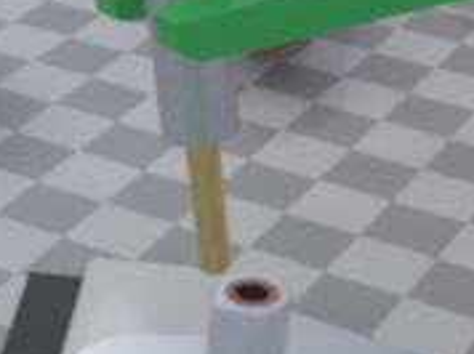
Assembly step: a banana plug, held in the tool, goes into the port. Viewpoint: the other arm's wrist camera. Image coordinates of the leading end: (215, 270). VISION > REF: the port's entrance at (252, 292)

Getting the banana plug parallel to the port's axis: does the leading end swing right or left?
Left
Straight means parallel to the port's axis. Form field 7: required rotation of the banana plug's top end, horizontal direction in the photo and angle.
Right, 10°
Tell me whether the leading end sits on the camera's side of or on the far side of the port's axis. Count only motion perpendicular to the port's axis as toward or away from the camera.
Camera's side
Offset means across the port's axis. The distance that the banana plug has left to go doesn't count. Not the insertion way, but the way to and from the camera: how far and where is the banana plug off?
3 mm too close to the camera
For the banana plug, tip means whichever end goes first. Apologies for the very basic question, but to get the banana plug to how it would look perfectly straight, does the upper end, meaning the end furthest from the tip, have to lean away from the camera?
No
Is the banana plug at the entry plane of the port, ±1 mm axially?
No
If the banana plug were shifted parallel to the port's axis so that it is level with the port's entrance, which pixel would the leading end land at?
(212, 301)
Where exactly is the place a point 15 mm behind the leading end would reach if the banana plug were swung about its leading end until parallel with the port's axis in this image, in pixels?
(226, 157)
